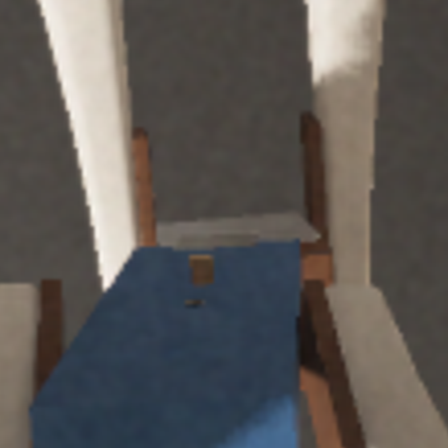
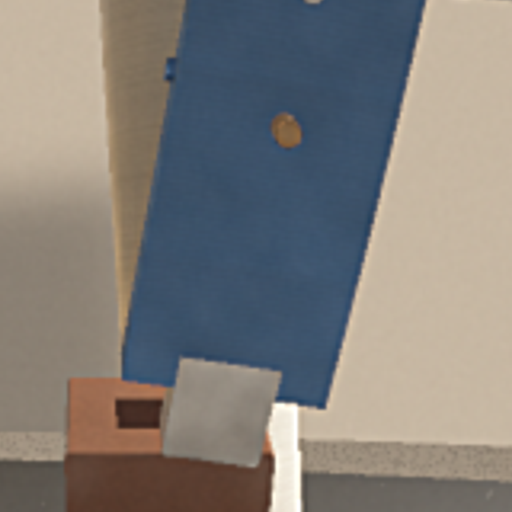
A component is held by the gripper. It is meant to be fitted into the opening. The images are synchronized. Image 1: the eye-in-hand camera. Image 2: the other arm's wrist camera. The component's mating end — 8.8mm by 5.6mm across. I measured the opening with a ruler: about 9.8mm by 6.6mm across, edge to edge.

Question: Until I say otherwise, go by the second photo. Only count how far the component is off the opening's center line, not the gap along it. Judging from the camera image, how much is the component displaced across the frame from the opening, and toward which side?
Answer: 4.1 mm toward the right

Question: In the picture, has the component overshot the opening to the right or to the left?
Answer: It has overshot to the right.

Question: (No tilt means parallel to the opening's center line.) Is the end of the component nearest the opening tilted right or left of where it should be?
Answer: left

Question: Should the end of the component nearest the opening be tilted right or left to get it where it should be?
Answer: right

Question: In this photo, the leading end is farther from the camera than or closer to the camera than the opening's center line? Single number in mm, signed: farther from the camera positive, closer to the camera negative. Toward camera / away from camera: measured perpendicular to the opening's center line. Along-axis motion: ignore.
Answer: -8.2

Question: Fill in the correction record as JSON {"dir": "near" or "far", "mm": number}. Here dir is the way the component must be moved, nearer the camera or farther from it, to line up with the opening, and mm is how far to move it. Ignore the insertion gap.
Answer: {"dir": "far", "mm": 8.2}
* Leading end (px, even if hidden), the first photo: (221, 258)
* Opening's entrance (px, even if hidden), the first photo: (254, 327)
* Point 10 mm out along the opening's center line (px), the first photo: (264, 347)
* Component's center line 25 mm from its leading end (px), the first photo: (208, 299)
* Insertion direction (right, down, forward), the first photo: [-0.03, -0.18, 0.98]
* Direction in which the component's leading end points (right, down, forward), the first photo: [0.11, -0.16, 0.98]
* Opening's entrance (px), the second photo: (165, 413)
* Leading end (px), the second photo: (207, 445)
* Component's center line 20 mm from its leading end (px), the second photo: (252, 242)
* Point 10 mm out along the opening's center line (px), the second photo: (169, 319)
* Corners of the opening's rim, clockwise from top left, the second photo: (115, 397), (212, 398), (219, 429), (116, 429)
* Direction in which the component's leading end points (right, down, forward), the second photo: [-0.15, 0.82, 0.55]
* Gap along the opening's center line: 1.2 mm
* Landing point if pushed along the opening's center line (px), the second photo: (206, 456)
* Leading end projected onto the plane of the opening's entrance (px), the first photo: (220, 256)
